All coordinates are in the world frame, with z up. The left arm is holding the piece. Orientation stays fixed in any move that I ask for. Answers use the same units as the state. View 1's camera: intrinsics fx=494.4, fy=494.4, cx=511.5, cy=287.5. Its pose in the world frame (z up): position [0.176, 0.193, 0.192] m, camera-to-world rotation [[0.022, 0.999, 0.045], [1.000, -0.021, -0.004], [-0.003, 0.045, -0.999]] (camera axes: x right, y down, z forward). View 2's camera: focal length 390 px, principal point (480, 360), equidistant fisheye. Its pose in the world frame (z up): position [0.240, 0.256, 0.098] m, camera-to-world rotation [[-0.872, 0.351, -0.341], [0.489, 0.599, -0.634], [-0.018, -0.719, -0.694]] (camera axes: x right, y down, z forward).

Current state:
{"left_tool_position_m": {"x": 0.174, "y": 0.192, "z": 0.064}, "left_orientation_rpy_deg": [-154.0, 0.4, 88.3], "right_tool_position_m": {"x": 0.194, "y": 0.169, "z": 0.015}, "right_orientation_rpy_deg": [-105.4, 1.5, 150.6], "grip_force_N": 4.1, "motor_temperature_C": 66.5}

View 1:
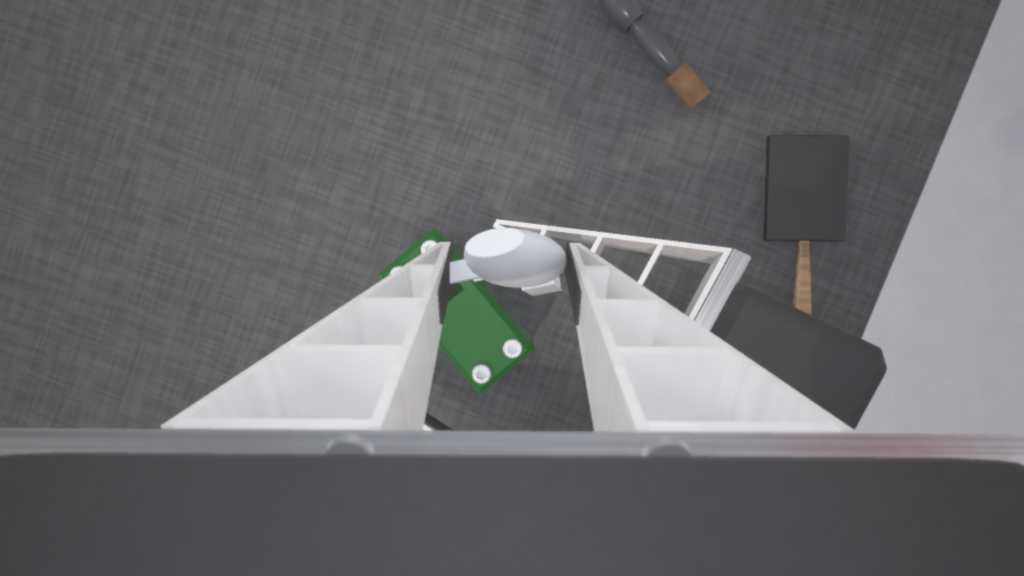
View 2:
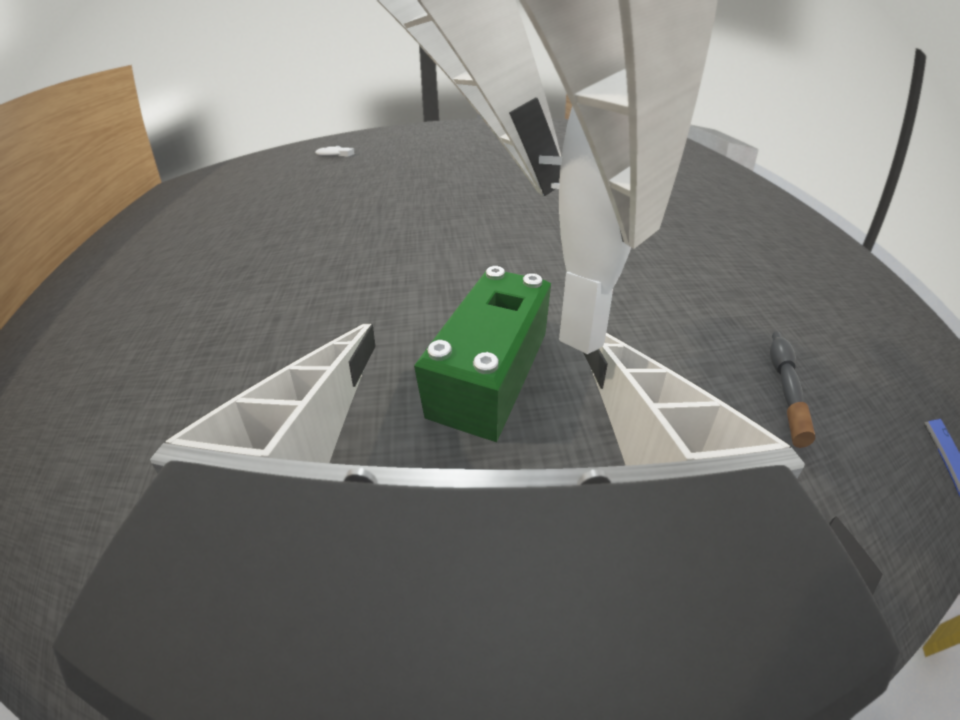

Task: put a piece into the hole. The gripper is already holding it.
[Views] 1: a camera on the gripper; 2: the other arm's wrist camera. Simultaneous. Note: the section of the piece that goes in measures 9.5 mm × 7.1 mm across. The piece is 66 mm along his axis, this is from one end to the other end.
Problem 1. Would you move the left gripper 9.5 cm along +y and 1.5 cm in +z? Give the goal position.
{"x": 0.174, "y": 0.287, "z": 0.079}
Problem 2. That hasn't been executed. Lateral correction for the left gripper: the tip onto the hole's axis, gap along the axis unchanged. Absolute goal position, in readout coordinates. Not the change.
{"x": 0.176, "y": 0.158, "z": 0.064}
